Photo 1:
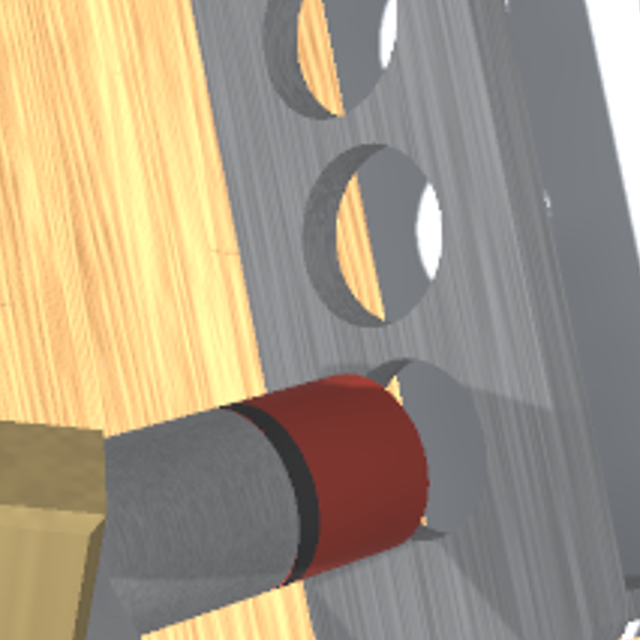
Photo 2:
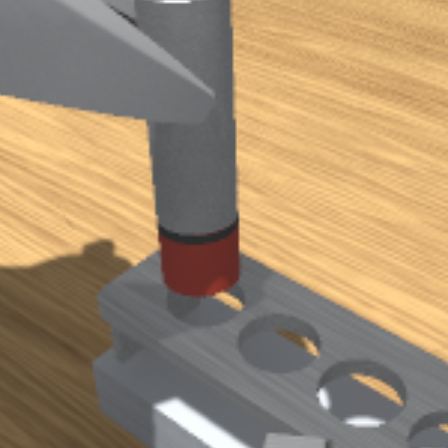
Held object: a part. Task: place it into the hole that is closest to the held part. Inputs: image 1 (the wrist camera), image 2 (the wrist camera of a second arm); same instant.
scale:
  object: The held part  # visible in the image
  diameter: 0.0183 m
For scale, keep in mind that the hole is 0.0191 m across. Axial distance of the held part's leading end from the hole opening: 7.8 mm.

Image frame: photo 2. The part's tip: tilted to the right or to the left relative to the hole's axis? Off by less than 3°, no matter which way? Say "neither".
neither
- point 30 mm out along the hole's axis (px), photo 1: (186, 489)

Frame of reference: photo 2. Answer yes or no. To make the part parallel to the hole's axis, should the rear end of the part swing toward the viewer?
yes

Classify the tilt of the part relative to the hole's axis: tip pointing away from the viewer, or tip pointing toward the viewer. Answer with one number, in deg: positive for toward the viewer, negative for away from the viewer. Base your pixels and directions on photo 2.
7.0
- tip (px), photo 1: (362, 461)
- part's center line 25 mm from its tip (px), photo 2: (194, 179)

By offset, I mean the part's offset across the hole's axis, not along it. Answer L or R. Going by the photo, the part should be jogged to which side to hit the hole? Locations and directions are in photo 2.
R
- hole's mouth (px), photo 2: (205, 299)
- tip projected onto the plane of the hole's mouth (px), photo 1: (416, 452)
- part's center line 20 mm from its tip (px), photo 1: (204, 510)
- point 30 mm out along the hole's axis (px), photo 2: (201, 196)
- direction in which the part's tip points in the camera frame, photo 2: [0.05, 0.80, 0.60]
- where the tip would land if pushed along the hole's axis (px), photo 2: (202, 300)
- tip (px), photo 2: (201, 275)
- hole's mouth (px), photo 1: (410, 450)

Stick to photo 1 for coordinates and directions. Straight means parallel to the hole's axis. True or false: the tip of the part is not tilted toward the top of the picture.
False

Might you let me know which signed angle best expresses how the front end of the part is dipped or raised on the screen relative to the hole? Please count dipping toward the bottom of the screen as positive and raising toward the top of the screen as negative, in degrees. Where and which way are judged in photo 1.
-5.7°

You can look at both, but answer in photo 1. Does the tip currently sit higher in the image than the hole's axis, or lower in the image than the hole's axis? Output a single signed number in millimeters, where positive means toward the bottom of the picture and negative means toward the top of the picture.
0.3

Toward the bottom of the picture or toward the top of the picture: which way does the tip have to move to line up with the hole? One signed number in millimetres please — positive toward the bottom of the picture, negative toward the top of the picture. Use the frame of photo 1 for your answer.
-0.3
